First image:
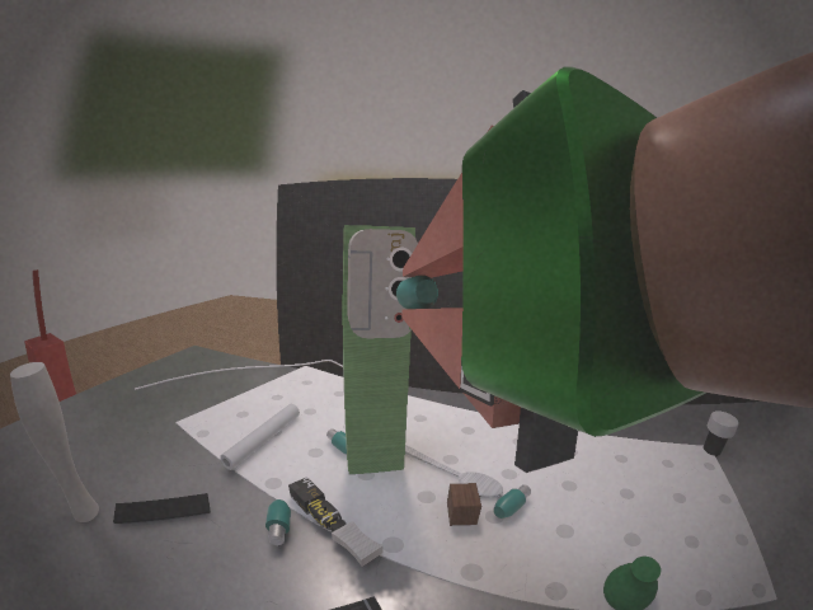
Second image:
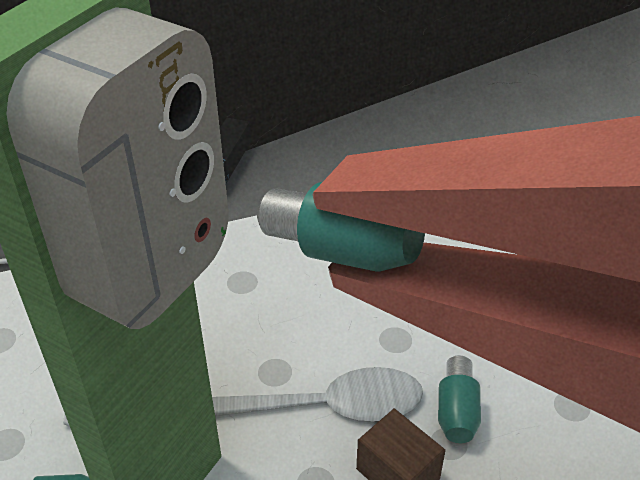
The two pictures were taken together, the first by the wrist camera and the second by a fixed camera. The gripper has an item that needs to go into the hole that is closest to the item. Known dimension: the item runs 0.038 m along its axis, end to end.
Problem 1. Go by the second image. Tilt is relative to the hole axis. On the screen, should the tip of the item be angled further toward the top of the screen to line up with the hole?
Yes
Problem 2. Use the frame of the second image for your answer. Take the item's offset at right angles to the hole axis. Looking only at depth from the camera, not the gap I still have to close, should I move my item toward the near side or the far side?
Toward the far side.
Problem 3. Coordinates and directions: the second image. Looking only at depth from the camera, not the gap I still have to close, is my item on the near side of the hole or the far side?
It's on the near side.
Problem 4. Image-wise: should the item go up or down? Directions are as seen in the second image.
Up
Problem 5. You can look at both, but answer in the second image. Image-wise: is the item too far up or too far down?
Too far down
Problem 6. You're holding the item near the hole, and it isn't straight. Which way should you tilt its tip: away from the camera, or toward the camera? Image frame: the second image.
toward
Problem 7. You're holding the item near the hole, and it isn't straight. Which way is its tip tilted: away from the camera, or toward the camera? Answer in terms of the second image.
away
